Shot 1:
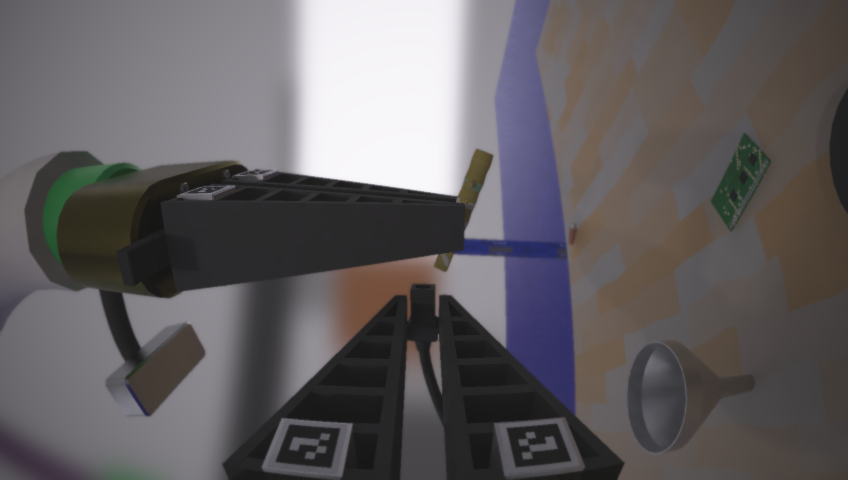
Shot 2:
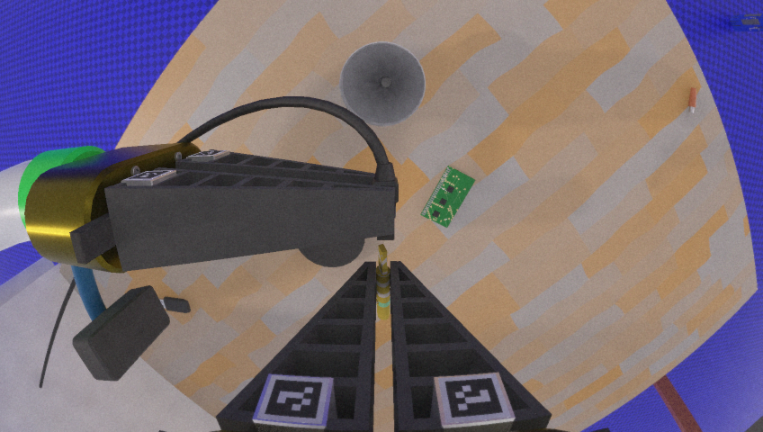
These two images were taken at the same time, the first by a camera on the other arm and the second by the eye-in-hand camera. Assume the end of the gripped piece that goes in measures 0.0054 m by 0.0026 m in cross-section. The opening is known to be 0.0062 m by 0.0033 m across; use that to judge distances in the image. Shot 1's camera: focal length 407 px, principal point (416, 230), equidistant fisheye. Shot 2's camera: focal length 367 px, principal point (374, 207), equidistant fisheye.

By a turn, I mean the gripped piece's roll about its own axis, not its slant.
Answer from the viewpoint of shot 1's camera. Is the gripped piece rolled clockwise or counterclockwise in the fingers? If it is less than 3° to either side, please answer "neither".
clockwise

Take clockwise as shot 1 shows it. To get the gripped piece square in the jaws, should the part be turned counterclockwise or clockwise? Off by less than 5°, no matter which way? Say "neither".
counterclockwise
